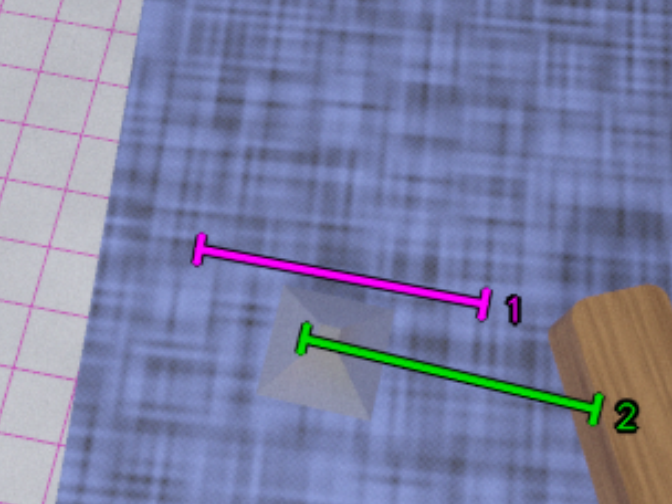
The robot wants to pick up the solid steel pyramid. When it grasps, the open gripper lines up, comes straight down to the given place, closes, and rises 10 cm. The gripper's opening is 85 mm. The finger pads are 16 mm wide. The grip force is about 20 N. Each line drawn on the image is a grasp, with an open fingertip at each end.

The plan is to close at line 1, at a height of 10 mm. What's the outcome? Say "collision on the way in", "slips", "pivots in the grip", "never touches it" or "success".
never touches it
